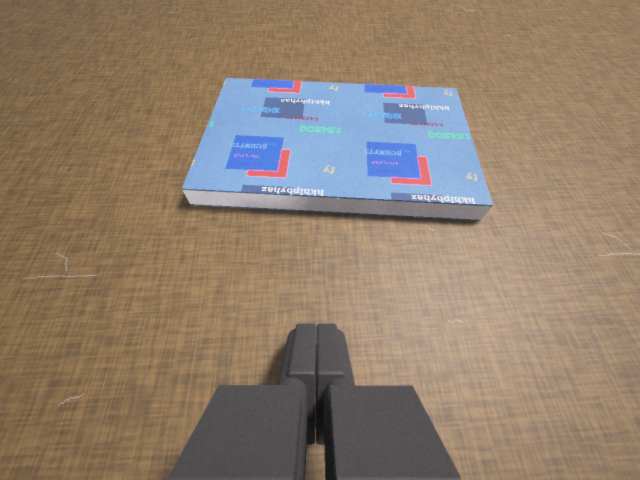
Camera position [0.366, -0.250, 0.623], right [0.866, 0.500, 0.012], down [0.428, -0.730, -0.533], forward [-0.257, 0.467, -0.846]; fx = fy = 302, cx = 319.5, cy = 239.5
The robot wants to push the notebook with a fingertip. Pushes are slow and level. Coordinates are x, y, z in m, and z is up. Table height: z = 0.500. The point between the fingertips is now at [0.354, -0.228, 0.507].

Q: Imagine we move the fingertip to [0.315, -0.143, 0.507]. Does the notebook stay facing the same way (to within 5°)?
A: Yes

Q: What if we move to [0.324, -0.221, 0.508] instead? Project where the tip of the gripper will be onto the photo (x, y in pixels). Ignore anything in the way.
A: [260, 296]
